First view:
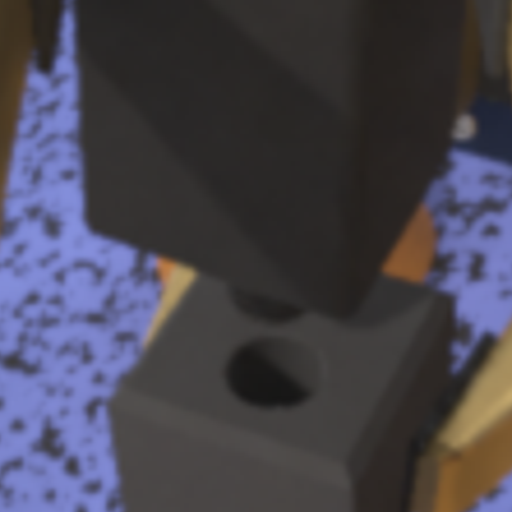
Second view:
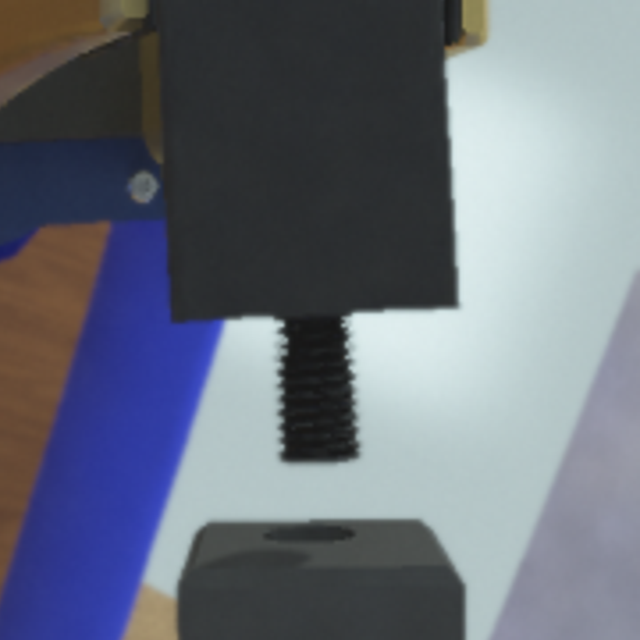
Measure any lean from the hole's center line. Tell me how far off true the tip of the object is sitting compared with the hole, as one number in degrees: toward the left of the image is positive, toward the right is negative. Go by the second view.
-2°
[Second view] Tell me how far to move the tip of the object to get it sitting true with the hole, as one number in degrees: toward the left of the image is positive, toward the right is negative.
2°
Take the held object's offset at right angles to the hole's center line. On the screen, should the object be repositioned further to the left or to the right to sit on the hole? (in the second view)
It should be repositioned further to the left.
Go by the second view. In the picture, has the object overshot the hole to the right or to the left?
It has overshot to the right.
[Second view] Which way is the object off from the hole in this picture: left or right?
right
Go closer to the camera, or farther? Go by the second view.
Farther.
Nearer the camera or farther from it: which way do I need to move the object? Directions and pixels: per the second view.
Farther from it.
